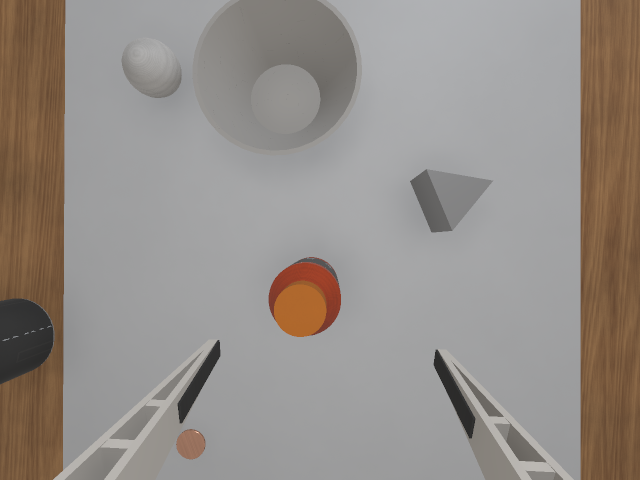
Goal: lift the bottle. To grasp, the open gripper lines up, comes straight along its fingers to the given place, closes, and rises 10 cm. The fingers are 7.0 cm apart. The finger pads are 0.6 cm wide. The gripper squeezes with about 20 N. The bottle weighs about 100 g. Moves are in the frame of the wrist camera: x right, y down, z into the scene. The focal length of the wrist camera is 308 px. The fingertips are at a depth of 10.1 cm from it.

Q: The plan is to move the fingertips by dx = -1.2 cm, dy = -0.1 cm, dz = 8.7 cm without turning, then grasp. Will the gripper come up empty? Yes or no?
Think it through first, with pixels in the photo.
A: Open fingertips: (246, 296) and (360, 300)
Their height above the table: 7.9 cm
Way in: clear.
The fingers overlap it by 2.6 cm from their tips.
Width at the pads: 3.7 cm
Once gripped, the pads press on it about 35° from head-on.
Weight: about 100 g
Center of mass: (307, 292)
The pads can hold that.
Answer: No

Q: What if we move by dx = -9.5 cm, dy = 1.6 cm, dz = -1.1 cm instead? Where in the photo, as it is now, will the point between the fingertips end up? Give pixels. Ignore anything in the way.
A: (0, 421)

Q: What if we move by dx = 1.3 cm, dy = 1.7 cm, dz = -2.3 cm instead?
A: (378, 455)

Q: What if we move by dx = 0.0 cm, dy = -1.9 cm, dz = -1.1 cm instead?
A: (326, 300)

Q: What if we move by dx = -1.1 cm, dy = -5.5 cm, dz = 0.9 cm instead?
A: (296, 189)
